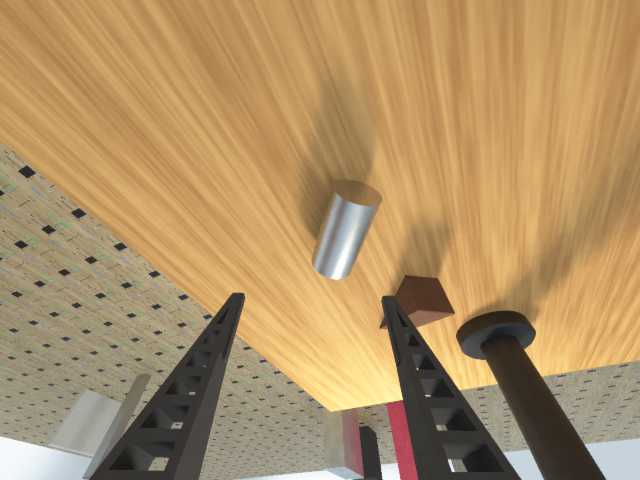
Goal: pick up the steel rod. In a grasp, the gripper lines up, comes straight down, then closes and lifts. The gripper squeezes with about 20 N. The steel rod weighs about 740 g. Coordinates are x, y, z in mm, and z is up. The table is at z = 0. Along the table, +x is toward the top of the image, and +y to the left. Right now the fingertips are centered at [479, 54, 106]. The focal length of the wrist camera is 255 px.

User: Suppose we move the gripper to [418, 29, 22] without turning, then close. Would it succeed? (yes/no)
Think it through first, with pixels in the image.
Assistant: Open fingertips: [303, 267] and [381, 268]
Their height above the table: 22 mm
Way in: clear.
The fingers overlap it by 16 mm from their tips.
They meet a corner or a slope.
That's too steep for friction to hold.
Answer: no

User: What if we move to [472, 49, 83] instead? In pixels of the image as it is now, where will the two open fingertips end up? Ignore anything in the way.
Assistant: [263, 274] and [381, 276]

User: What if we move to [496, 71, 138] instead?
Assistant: [174, 331] and [359, 334]

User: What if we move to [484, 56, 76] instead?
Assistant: [251, 251] and [370, 254]

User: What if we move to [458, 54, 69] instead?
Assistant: [262, 272] and [367, 274]
